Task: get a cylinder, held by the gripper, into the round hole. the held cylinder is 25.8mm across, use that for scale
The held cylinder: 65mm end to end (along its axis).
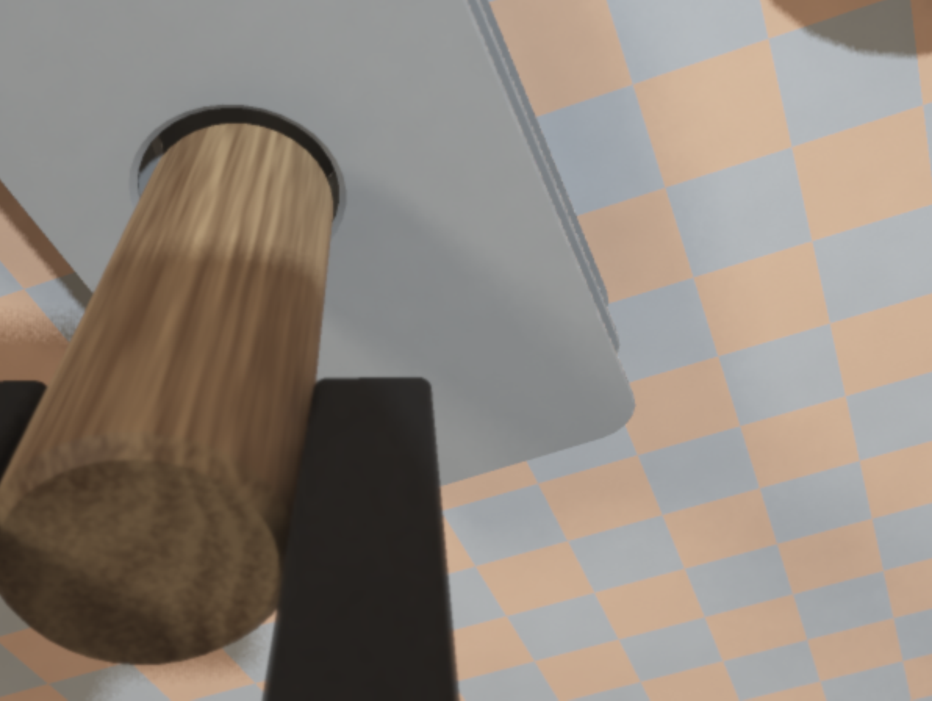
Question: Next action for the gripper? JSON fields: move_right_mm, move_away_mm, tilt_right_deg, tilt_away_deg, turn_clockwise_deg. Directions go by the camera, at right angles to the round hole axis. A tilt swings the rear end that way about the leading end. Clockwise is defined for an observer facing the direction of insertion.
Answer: {"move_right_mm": -0.7, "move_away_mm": 6.0, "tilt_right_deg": 2, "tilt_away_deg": 10, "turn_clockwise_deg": 0}
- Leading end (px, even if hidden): [242, 202]
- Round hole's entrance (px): [239, 195]
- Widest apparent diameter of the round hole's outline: 204 px
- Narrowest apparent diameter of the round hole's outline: 158 px
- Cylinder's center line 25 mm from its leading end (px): [215, 299]
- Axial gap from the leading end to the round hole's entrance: 9.3 mm
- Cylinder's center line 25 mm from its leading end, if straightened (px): [216, 327]
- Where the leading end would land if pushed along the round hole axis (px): [250, 165]
